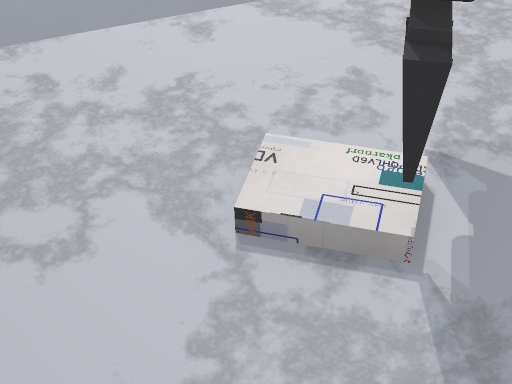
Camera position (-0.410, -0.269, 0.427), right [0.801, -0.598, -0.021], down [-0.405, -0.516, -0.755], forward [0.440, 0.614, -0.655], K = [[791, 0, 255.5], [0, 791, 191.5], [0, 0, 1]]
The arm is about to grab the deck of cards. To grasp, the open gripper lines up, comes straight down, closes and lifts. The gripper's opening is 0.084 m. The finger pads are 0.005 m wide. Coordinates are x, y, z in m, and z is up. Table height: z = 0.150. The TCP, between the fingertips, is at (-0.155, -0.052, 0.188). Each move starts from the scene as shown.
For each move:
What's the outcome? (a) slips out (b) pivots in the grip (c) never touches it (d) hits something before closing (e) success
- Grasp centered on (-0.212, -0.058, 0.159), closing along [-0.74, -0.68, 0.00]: d
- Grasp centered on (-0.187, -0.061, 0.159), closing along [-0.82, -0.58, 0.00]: e
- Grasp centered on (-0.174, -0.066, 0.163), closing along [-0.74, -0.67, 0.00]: e
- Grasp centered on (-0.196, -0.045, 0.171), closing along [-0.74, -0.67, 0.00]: c
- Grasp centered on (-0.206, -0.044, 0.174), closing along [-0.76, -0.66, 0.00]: c
